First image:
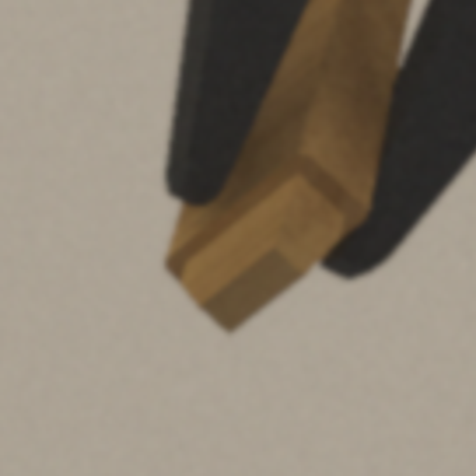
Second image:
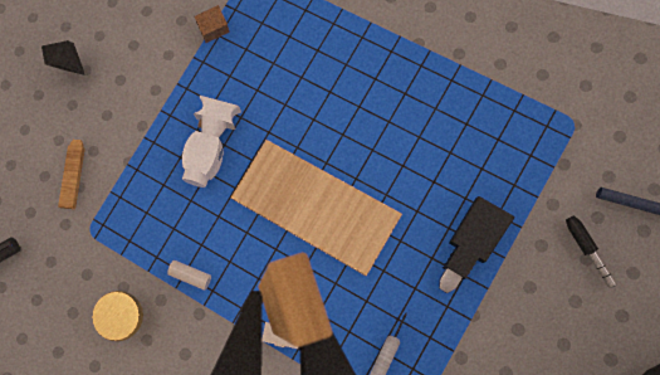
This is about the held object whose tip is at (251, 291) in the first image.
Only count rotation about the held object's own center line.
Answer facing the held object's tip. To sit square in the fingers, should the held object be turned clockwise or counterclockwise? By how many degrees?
Counterclockwise, 19°
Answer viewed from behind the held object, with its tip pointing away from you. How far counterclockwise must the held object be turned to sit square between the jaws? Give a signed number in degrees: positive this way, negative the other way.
-19
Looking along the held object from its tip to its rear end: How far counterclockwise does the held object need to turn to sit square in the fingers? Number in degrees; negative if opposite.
+19
